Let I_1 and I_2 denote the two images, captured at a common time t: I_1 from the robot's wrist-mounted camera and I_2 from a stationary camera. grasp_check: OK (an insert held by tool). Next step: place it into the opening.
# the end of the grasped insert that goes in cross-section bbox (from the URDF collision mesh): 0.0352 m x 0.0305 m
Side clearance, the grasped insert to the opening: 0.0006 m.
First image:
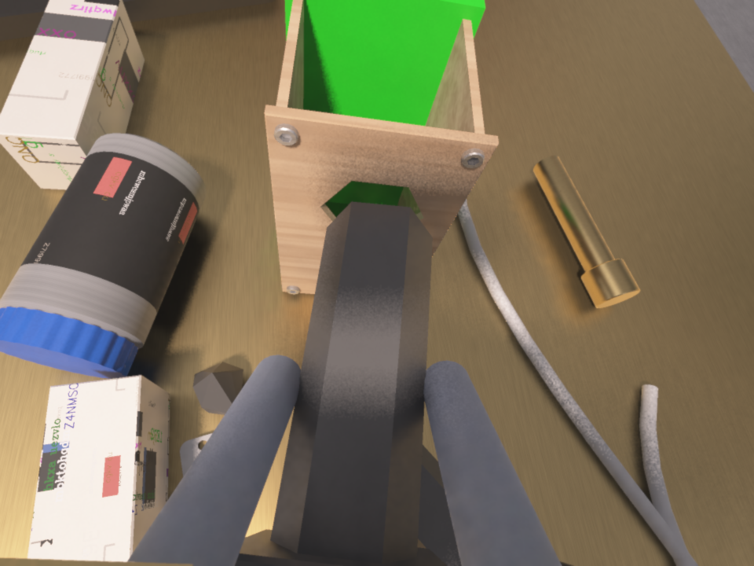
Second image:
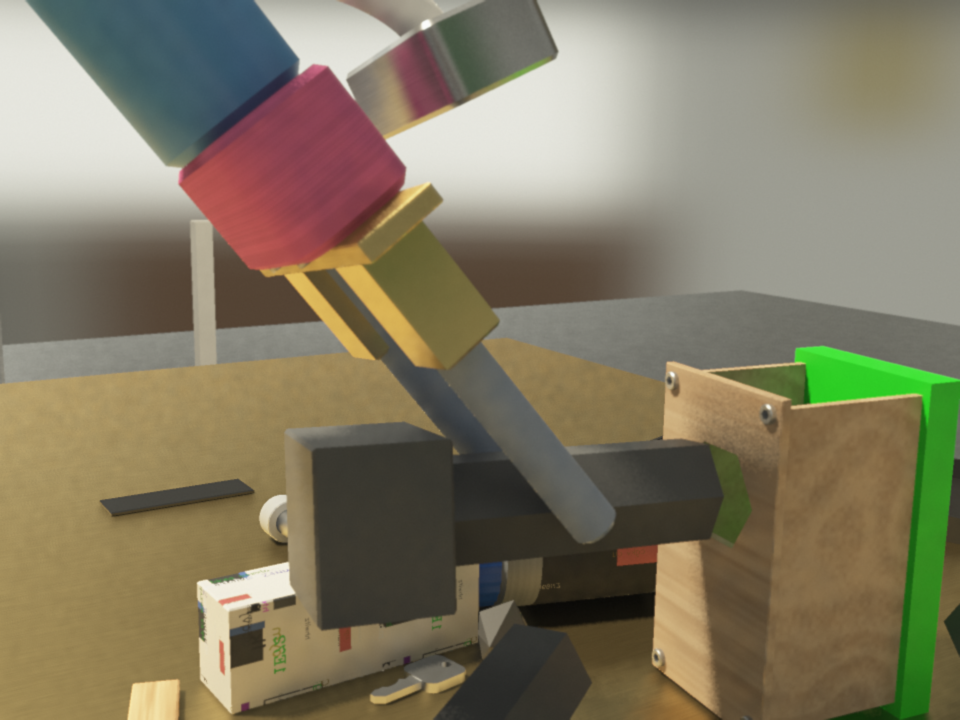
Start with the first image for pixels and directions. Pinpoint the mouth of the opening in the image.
[372, 212]
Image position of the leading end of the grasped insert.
[379, 232]
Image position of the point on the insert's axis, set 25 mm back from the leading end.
[371, 301]
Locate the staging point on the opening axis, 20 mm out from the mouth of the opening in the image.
[371, 263]
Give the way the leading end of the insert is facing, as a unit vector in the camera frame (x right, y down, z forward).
[0.10, -0.89, 0.44]
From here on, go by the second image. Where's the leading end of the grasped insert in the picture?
[695, 487]
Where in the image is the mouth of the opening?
[717, 494]
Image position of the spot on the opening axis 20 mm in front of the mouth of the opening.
[666, 501]
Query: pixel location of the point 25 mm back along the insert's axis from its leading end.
[626, 493]
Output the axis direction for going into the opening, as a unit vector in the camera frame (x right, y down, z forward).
[0.91, -0.06, 0.40]
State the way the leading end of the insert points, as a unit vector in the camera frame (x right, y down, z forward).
[0.95, -0.04, 0.32]
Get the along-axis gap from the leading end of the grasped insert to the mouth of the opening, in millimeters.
10
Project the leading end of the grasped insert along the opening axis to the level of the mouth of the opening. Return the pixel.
[721, 484]
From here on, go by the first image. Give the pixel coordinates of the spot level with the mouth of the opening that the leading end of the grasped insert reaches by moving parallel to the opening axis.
[379, 206]
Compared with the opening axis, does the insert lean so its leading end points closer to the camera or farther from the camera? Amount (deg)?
1.1° farther
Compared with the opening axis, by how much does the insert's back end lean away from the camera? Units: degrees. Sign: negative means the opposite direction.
-1.1
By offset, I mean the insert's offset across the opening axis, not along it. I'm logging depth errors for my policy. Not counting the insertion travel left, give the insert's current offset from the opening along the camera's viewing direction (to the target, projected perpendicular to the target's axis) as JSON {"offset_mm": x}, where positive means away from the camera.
{"offset_mm": -4}
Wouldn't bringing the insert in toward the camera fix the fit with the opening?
No
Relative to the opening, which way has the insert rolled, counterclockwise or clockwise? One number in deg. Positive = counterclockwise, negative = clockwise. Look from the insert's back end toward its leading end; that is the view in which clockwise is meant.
8.0
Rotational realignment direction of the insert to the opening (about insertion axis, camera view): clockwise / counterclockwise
clockwise
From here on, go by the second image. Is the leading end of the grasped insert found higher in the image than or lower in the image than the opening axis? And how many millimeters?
3 mm higher
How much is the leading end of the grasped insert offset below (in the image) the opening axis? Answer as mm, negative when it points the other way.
-3
